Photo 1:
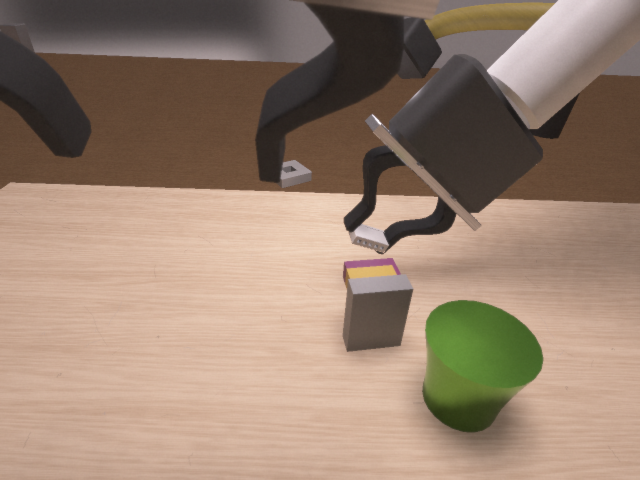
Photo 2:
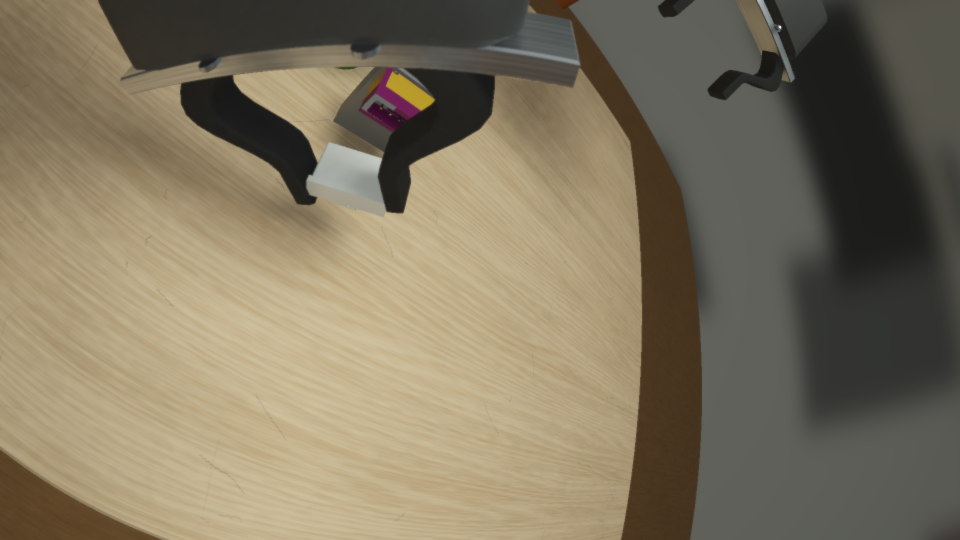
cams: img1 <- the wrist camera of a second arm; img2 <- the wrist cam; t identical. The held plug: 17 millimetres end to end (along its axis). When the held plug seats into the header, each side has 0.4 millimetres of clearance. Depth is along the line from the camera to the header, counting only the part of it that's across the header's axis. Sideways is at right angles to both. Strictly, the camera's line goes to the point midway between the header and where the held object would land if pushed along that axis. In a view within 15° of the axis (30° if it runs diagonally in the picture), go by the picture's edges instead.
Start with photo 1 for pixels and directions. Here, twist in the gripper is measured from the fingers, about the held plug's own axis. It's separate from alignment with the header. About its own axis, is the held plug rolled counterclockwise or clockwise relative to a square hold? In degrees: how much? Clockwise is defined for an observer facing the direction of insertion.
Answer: clockwise, 20°
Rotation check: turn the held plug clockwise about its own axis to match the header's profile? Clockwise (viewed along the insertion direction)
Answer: yes
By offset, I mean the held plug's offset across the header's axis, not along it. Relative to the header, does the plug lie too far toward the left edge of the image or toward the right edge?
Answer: It lies too far toward the right edge.
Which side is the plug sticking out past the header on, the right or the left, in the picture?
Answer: right
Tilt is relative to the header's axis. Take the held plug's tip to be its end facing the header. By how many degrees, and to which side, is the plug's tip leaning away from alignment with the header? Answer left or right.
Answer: 2 degrees, left
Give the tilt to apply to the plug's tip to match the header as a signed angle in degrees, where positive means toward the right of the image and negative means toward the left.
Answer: +2°
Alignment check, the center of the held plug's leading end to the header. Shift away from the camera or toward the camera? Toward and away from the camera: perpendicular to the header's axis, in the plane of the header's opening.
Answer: toward
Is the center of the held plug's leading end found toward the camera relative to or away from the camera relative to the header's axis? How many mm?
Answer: away, 4 mm
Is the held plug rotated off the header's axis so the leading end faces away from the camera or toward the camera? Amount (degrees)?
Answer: 0°
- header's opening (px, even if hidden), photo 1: (367, 267)
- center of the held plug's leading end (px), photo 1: (370, 244)
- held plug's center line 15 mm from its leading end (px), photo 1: (365, 231)
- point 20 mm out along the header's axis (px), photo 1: (359, 247)
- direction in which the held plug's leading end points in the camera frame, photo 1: [0.13, 0.59, -0.80]
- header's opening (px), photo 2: (398, 123)
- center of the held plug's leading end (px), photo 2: (361, 158)
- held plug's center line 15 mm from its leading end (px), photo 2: (347, 194)
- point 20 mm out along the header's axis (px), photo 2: (384, 163)
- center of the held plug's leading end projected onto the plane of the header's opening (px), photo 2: (379, 112)
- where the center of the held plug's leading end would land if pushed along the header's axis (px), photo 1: (380, 267)
